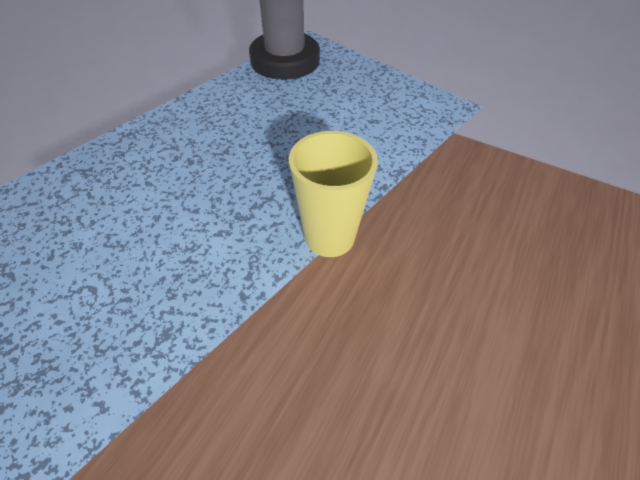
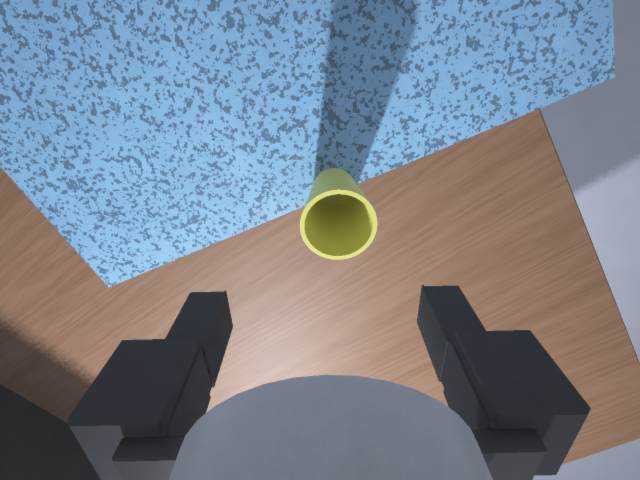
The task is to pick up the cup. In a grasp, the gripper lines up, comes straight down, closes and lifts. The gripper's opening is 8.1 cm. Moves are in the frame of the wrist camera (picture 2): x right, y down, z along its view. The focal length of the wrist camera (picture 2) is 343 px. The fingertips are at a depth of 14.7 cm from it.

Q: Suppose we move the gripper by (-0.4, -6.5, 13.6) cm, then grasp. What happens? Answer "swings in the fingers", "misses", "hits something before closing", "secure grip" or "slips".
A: hits something before closing
